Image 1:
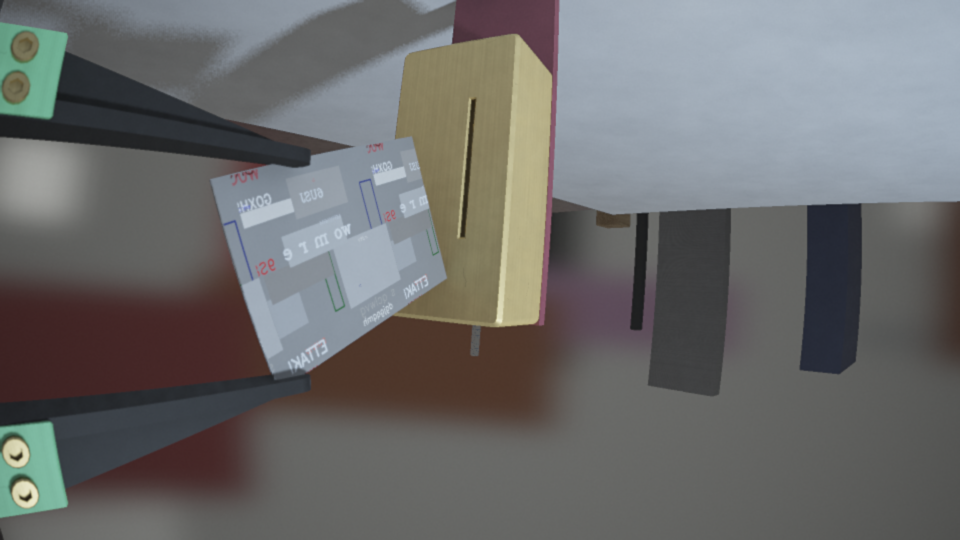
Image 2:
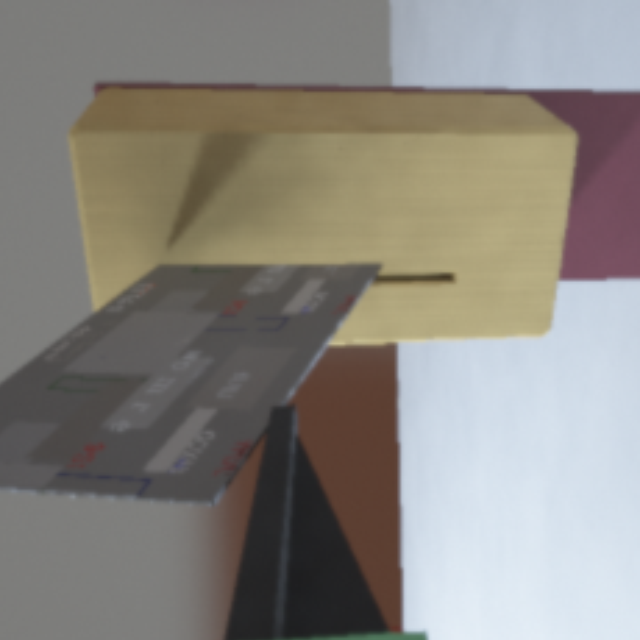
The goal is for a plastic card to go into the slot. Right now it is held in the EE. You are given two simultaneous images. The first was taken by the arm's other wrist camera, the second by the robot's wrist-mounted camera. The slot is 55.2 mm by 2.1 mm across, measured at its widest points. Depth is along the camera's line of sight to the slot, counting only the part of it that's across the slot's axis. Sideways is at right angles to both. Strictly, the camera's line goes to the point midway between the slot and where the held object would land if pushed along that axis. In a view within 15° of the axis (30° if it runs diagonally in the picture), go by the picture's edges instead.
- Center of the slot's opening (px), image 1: (467, 165)
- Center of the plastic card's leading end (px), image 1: (428, 208)
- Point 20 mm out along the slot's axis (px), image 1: (440, 151)
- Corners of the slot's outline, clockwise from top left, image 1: (470, 99), (475, 99), (464, 236), (459, 236)
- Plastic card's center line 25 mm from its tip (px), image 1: (388, 225)
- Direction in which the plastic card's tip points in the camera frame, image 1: [0.44, -0.32, 0.84]
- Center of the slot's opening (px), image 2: (344, 280)
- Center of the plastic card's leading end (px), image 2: (267, 265)
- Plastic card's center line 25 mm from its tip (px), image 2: (220, 310)
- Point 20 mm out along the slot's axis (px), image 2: (352, 315)
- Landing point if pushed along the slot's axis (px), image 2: (266, 248)
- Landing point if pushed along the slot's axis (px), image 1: (443, 213)
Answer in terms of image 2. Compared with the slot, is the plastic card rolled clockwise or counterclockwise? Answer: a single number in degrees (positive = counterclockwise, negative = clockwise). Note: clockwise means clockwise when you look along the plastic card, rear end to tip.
8
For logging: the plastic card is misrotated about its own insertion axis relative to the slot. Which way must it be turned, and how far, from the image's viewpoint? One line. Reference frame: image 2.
clockwise 8 degrees
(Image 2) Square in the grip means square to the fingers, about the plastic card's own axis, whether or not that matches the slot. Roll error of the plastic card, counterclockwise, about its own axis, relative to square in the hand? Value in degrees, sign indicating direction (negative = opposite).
5
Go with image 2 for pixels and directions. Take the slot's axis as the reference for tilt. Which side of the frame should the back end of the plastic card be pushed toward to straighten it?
Right
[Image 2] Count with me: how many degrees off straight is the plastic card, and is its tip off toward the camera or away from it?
2 degrees, away from the camera.
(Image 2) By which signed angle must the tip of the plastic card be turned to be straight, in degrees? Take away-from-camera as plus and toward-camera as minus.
-2°
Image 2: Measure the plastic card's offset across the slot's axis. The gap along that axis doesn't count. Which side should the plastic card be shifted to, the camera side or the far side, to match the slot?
The far side, 11 mm.
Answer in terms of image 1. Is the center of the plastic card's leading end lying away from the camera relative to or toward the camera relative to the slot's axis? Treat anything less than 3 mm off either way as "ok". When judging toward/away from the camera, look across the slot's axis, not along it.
ok
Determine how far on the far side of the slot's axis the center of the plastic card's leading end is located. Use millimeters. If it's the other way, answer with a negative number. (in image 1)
1
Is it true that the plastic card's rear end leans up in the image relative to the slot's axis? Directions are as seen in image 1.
No
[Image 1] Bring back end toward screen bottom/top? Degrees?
Toward screen top, 21°
